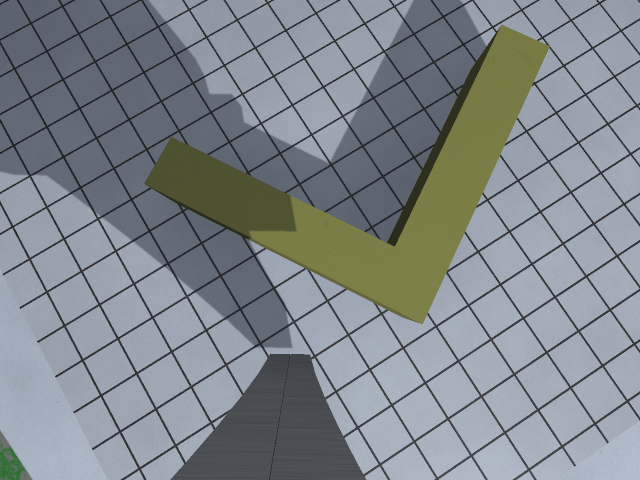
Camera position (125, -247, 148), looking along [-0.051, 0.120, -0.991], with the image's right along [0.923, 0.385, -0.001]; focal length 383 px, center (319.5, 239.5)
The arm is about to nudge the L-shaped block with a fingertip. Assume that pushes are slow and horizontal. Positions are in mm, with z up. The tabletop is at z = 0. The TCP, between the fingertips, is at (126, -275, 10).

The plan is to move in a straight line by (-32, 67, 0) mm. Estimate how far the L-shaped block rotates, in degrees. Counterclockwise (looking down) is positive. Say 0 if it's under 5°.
-30

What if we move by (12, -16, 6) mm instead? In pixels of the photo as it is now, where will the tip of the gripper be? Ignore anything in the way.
(304, 433)

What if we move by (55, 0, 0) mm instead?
(438, 431)

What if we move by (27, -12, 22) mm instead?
(354, 461)

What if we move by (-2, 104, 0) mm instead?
(393, 104)

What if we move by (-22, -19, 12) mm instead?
(198, 404)

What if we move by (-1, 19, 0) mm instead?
(309, 316)
